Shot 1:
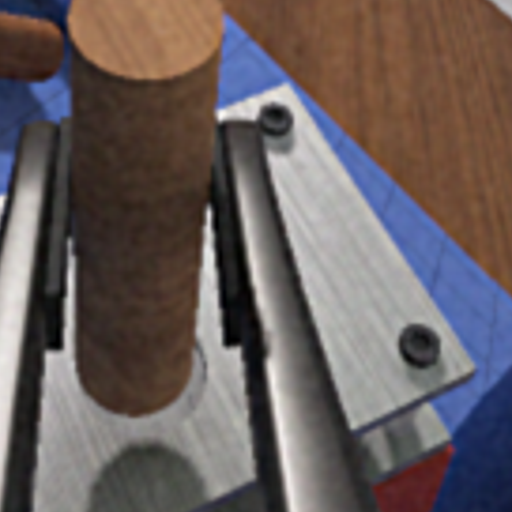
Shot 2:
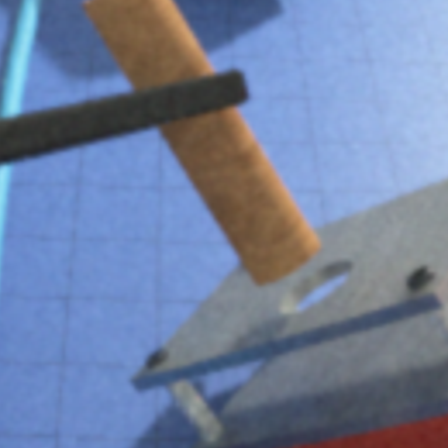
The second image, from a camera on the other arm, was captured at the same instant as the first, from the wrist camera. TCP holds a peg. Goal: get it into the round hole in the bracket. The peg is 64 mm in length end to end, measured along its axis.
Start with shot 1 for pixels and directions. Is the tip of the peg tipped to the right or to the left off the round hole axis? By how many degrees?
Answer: 1 degree left

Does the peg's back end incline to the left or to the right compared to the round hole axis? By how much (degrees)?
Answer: 1 degree right

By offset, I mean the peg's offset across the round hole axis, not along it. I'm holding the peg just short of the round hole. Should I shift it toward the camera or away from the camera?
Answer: I should shift it away from the camera.

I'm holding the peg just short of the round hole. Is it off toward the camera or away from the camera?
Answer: It's off toward the camera.

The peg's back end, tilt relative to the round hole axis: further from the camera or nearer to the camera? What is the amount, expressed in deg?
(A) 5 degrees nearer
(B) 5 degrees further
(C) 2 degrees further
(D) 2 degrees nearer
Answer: C

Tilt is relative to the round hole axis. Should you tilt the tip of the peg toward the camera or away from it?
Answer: away
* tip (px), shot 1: (133, 357)
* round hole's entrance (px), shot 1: (141, 369)
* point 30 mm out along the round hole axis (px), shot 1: (143, 250)
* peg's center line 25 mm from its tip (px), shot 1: (138, 246)
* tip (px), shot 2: (287, 263)
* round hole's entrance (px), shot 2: (316, 286)
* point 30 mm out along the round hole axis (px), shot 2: (231, 164)
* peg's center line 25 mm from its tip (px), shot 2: (221, 158)
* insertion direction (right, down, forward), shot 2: [0.55, 0.83, 0.11]
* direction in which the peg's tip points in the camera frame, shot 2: [0.51, 0.85, 0.10]
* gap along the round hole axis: 7.2 mm
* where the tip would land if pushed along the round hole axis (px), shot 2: (307, 291)
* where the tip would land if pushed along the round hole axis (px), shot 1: (133, 383)

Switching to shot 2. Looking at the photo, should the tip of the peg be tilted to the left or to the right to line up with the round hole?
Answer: To the right.
